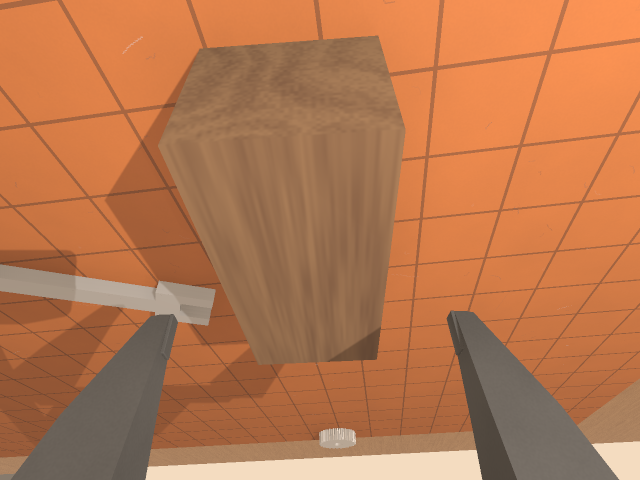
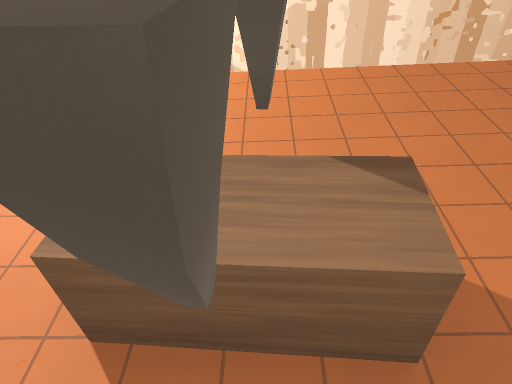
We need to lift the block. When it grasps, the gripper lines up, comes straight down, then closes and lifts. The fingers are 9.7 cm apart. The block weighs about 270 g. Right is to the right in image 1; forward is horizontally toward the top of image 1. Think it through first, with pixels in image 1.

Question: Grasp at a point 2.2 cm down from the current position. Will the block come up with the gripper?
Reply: Open fingertips: [188, 267] and [435, 265]
Their height above the table: 4.5 cm
Way in: clear.
The fingers overlap it by 1.0 cm from their tips.
Width at the pads: 6.0 cm
Once gripped, the pads press on it head-on.
Weight: about 270 g
Center of mass: [305, 234], 0.3 cm horizontally from the middle of where it's gripped
The pads can hold that.
Answer: Yes
